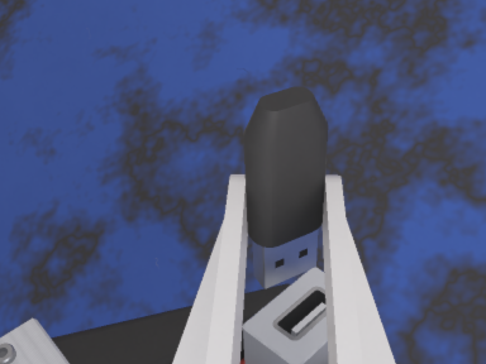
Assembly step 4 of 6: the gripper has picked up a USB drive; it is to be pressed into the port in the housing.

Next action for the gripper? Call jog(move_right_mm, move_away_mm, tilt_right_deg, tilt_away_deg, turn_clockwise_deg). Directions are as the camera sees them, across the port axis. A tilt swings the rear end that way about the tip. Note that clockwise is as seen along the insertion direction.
jog(4.4, -2.4, 0, 0, -17)
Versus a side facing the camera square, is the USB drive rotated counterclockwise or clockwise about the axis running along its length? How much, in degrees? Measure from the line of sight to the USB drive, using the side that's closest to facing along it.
31° counterclockwise
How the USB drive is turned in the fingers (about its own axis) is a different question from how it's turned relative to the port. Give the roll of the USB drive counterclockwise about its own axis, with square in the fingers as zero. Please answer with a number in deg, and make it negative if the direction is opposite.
+31
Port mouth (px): (306, 312)
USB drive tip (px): (285, 271)
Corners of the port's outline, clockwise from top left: (276, 324), (316, 289), (335, 301), (295, 337)
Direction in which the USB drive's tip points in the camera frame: [-0.02, 0.75, 0.66]
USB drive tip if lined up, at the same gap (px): (307, 280)
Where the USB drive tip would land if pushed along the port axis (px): (285, 303)
